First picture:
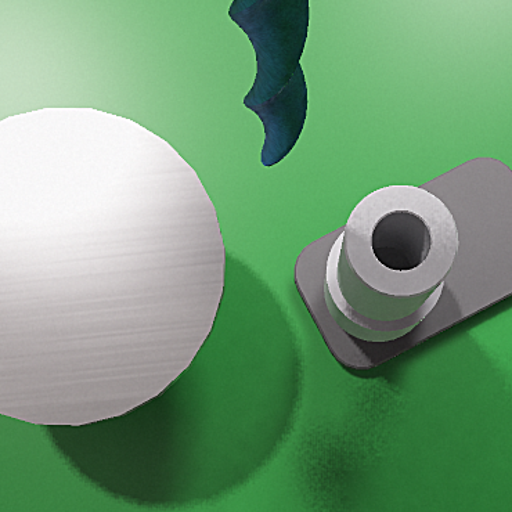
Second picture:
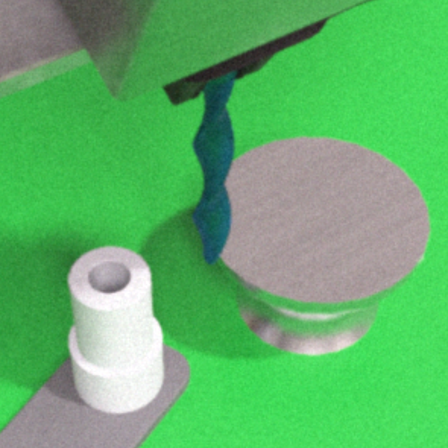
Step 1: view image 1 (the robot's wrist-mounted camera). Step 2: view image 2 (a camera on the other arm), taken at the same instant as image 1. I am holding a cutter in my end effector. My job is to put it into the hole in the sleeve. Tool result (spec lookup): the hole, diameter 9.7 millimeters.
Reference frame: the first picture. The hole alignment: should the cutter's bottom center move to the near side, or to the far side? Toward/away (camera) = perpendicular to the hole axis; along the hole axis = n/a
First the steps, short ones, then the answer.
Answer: The first picture: bottom at (278, 141), hole at (401, 241)
The second picture: bottom at (211, 250), hole at (109, 276)
Let g be the gap along the axis, d the offset away from the first picture's camera, and s the offset to the right in the first picture
s ≈ -21.5 mm
In the first picture it looks 5.0 mm out along the axis: 0.28 g + 0.92 d + 0.28 s = 5.0
In the second picture it looks 3.7 mm out along the axis: 0.64 g - 0.75 d - 0.16 s = 3.7
Solving: g = 10.6 mm, d = 8.7 mm
So: near side
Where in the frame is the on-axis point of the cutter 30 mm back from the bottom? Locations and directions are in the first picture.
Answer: (270, 39)
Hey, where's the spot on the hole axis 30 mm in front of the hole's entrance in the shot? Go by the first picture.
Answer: (432, 179)
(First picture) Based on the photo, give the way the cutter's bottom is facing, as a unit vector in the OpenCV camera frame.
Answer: [0.00, 0.05, 1.00]
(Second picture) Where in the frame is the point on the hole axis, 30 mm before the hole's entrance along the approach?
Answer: (100, 184)
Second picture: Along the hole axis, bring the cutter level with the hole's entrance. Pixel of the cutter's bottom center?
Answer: (210, 281)
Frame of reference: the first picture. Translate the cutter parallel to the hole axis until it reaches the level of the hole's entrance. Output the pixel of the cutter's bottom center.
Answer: (280, 166)
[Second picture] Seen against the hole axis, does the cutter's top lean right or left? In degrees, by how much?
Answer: 0°
